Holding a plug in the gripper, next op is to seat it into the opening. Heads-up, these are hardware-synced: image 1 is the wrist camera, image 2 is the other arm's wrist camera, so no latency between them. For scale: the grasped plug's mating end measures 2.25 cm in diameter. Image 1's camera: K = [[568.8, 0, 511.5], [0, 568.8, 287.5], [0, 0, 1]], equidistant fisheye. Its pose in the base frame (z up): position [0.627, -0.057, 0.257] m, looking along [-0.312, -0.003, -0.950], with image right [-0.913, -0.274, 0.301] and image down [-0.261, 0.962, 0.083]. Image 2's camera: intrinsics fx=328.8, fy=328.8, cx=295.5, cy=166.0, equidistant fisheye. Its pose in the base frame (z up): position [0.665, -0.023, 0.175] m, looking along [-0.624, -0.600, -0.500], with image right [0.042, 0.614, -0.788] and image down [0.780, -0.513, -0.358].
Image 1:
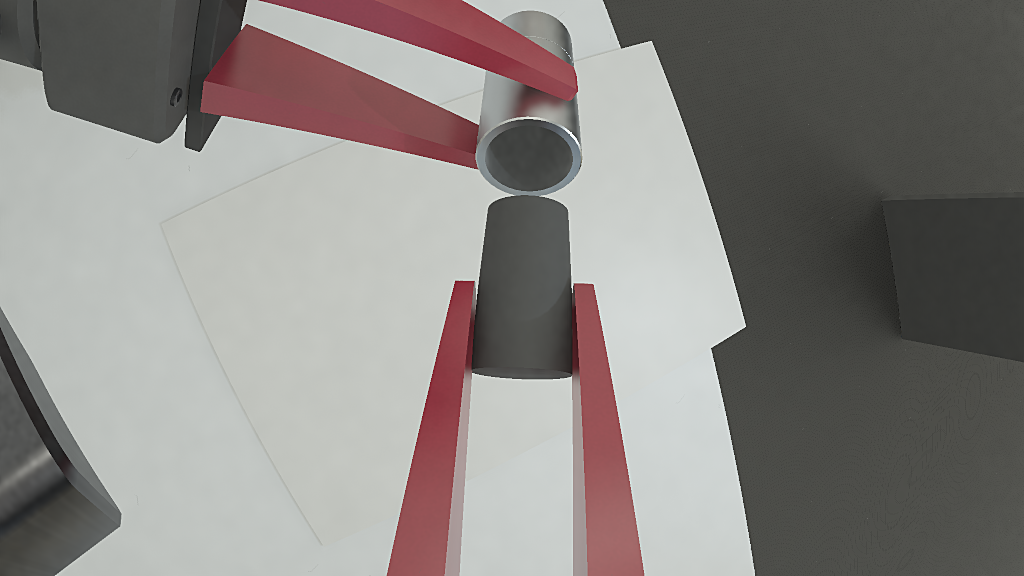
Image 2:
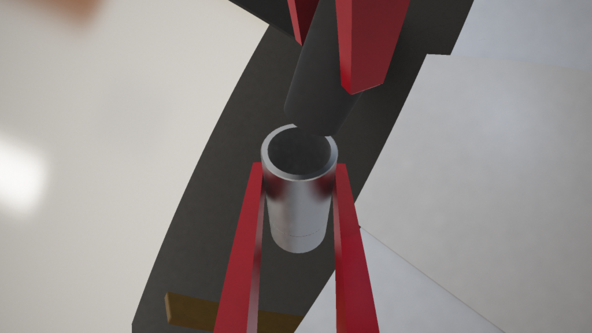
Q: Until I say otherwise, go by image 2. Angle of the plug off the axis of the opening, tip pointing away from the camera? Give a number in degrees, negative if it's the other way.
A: -9
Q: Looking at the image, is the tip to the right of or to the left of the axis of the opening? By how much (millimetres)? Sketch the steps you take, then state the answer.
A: Tip at (312, 116), opening at (299, 149)
Gap along the axis ≈ 14.2 mm
Pushed straight in, it lands at (311, 145)
Its miss has a component of 11.6 px to the right
Scale that way ≈ 2.76 px/mm
Offset = 11.6 / 2.76 = 4.2 mm
Answer: Right, 4.2 mm
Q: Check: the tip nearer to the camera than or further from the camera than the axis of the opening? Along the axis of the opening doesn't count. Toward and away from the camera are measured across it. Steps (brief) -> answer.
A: Image 2: tip at (312, 116), opening at (299, 149)
Image 1: tip at (528, 211), opening at (528, 160)
Let g be the gap along the axis, d the offset away from image 2's camera, and s the offset to the right in image 2
s ≈ 4.2 mm
In image 2 it looks 11.1 mm out along the axis: 0.66 g + 0.75 d - 0.02 s = 11.1
In image 1 it looks 0.0 mm across the axis (right is positive): 0.87 d - 0.49 s = 0.0
Solving: g = 14.3 mm, d = 2.4 mm
Answer: Further
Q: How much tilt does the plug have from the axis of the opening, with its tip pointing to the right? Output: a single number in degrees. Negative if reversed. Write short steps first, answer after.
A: Tip at (312, 116)
20 mm back along its center line: (335, 65)
If it were straight, that would be at (314, 66)
The difference has a component of 21.4 px to the right
At about 3.36 px/mm, that's 21.4 / 3.36 = 6.4 mm
Its tail end leans asin(6.4 / 20) = 19° that way, so its tip points to the left
Answer: -19
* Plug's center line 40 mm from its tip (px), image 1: (521, 372)
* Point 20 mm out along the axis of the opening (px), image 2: (299, 107)
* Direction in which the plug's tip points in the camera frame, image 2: [-0.33, 0.69, 0.64]
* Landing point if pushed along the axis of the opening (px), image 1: (528, 173)
